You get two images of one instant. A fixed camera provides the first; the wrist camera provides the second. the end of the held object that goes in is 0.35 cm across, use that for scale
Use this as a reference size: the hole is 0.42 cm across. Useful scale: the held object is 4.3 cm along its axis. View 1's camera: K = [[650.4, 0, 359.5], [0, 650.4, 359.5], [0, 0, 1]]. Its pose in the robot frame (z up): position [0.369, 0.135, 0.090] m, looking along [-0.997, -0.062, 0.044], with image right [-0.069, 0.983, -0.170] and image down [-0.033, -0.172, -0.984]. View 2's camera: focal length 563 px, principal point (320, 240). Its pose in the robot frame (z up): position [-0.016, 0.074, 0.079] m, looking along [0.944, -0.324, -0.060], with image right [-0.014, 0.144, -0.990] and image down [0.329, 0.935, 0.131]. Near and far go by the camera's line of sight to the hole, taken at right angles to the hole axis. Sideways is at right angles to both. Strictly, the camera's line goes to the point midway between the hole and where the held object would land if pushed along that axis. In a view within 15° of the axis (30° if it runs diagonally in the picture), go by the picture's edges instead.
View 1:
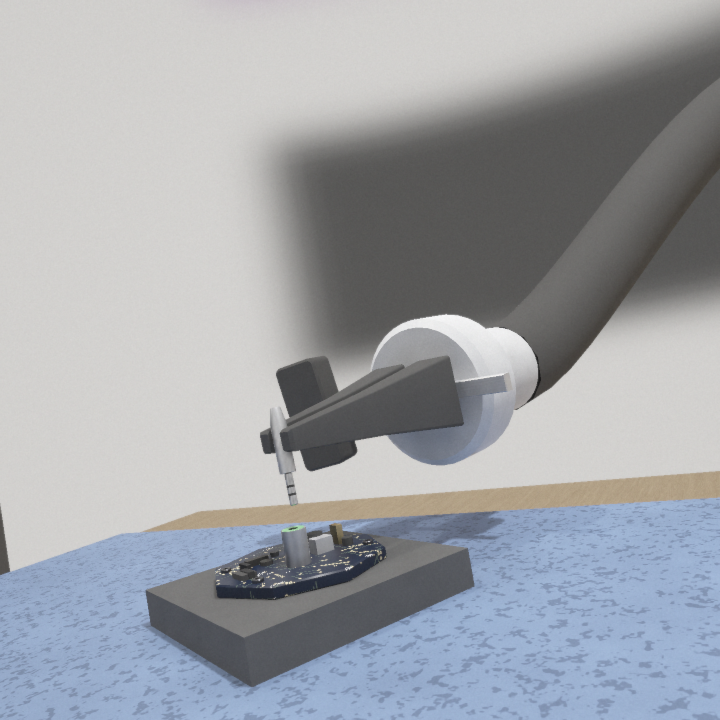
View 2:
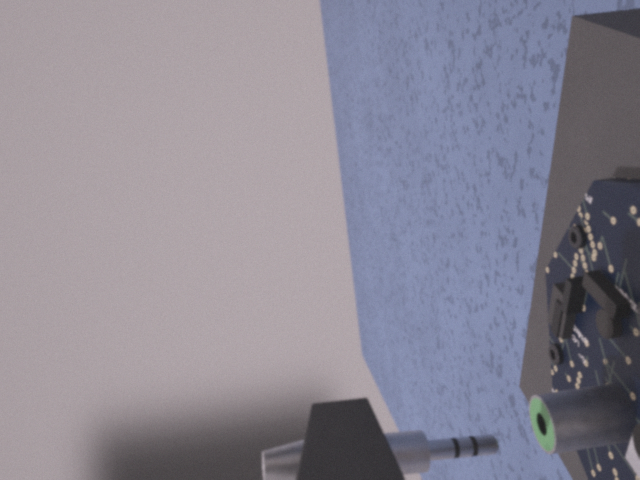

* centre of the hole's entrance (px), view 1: (293, 528)
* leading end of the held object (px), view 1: (294, 505)
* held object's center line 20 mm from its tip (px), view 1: (285, 459)
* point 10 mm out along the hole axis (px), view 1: (289, 505)
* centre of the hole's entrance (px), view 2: (541, 424)
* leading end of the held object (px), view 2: (495, 444)
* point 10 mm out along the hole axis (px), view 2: (489, 432)
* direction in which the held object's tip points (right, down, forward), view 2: [0.98, -0.02, 0.18]
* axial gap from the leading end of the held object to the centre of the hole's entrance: 9.5 mm
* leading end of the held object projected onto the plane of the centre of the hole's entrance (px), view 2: (545, 436)
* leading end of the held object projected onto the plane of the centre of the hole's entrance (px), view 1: (298, 527)
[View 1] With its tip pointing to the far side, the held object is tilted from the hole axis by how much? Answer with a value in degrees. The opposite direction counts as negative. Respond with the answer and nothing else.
-9
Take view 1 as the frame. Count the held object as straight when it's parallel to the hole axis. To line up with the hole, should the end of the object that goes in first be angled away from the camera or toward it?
away
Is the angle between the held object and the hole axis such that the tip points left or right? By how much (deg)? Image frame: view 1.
2° right
